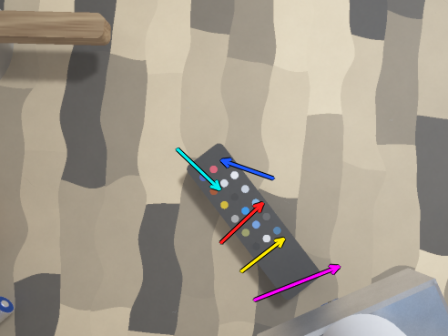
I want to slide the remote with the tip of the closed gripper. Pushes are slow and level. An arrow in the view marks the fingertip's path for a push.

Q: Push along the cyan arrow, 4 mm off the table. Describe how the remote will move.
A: It slides along with almost no turn.
